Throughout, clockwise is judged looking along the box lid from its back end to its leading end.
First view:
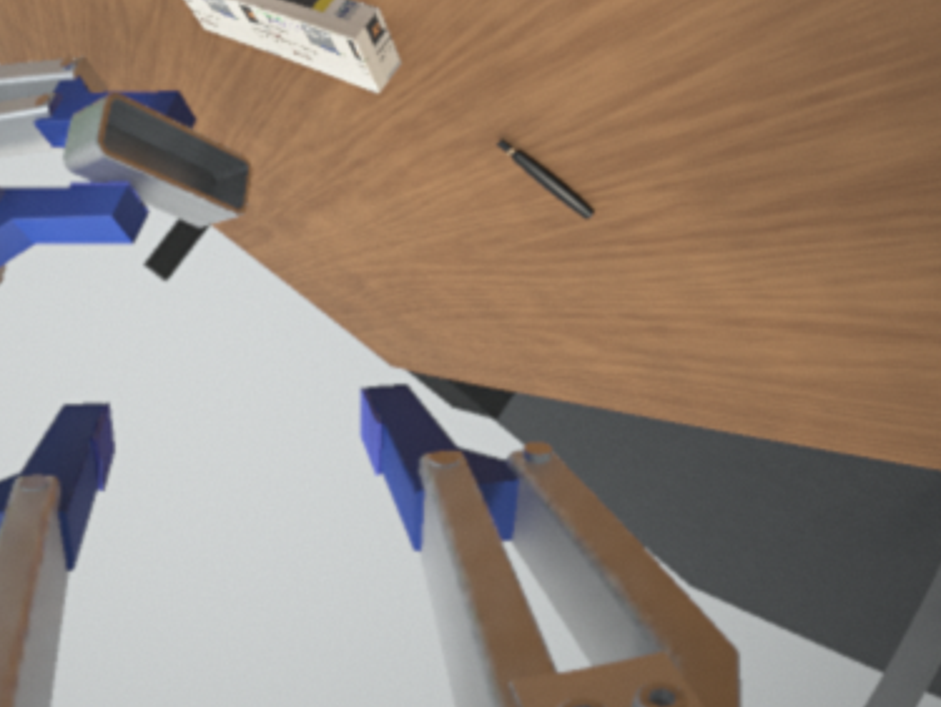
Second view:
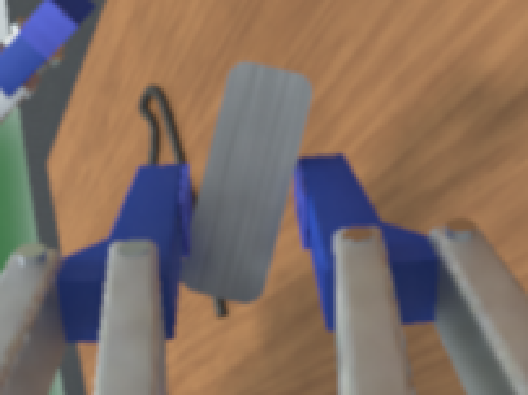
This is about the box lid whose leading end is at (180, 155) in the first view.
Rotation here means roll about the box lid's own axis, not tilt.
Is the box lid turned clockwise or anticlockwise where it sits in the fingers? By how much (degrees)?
clockwise, 17°

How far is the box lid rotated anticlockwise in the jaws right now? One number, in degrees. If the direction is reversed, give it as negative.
-17
